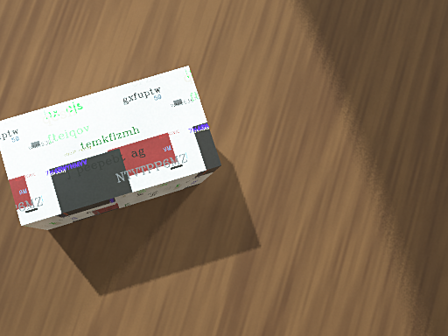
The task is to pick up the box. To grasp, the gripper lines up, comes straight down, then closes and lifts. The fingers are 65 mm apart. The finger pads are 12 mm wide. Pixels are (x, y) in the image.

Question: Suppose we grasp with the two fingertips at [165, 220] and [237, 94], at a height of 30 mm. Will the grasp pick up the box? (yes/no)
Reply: no
